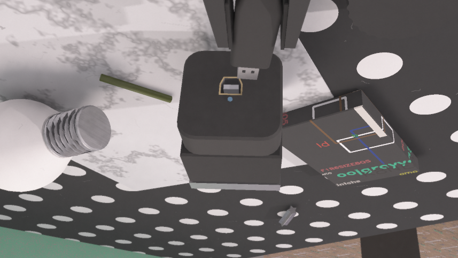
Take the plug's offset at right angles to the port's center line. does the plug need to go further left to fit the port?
yes
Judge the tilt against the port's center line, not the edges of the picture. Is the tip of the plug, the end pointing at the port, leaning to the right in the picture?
No
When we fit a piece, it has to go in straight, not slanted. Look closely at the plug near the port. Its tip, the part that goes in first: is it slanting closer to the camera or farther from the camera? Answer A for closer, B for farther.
B
